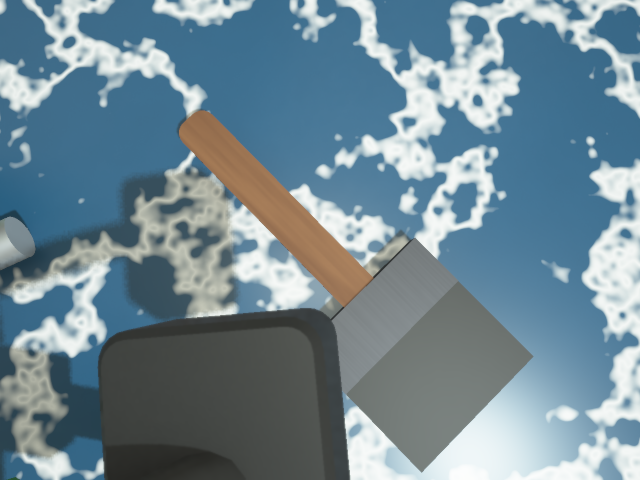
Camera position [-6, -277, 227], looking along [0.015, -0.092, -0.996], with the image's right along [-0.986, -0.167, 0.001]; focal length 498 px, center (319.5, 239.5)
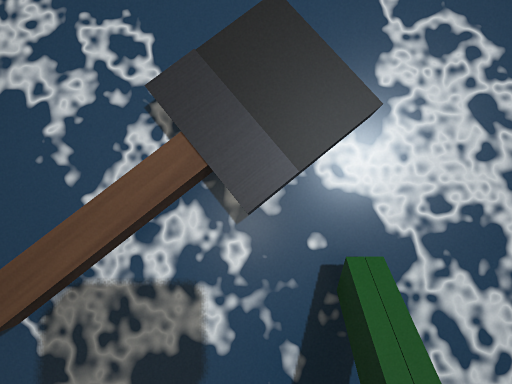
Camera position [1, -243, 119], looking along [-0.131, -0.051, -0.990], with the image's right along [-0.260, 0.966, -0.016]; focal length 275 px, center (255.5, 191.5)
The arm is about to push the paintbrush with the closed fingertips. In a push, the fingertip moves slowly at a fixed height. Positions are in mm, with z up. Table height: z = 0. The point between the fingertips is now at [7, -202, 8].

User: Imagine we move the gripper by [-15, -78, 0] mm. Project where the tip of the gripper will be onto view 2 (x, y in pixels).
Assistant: [178, 184]

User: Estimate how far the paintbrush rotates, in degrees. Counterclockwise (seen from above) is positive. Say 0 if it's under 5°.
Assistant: -25
